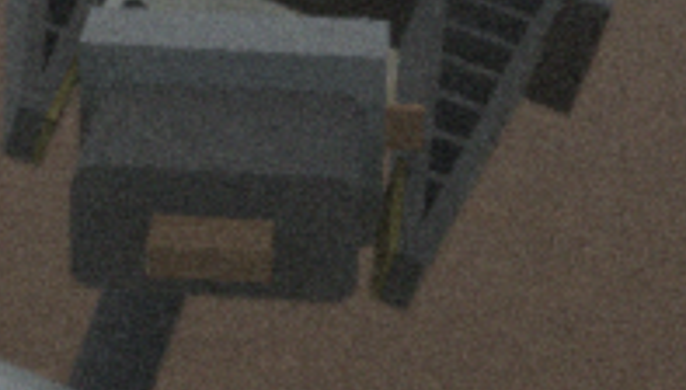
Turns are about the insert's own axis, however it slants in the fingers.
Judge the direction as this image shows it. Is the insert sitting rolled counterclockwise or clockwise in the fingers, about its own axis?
counterclockwise
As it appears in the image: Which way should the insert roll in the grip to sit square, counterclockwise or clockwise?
clockwise
